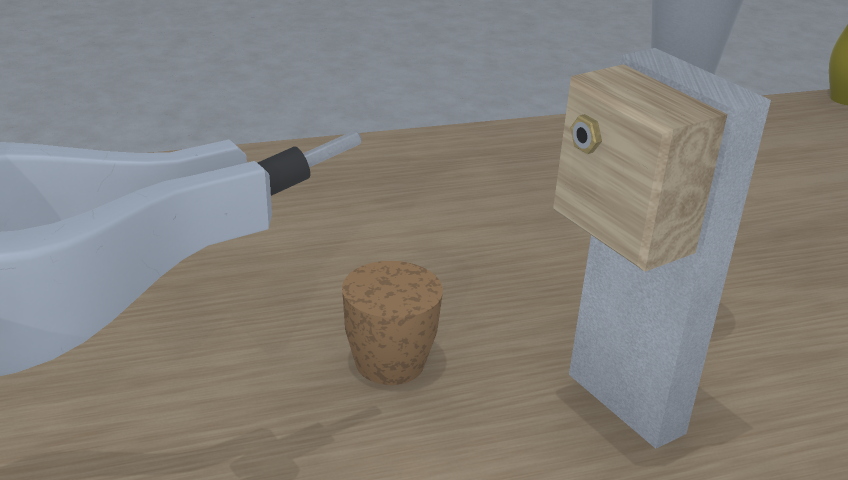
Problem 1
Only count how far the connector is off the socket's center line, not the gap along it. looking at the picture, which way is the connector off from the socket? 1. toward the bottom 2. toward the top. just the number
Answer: 2

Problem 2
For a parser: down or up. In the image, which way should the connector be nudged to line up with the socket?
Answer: down

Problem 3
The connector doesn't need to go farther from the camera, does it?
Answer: No, it doesn't.

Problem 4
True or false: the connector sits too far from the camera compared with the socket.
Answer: True

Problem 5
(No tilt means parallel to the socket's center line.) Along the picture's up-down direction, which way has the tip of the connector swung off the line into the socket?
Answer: Upward

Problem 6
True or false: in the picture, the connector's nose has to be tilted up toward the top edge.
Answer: False

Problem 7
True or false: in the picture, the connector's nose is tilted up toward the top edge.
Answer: True

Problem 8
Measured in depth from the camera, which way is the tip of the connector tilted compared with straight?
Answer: Toward the camera

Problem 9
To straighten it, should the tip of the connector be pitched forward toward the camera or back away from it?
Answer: The tip should be pitched back away from the camera.
